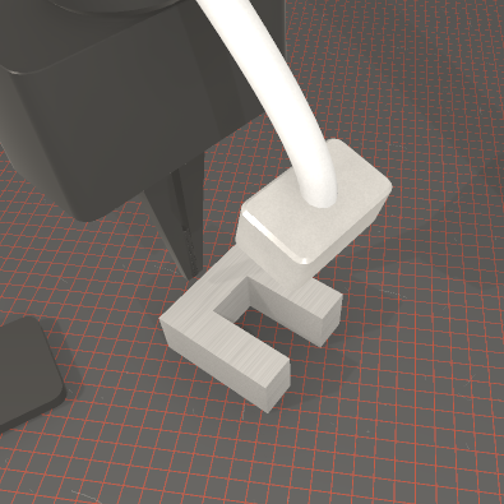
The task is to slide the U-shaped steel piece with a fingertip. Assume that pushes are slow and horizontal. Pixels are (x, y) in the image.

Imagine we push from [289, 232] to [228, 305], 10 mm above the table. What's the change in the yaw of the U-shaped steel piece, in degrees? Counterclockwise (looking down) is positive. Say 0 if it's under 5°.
25
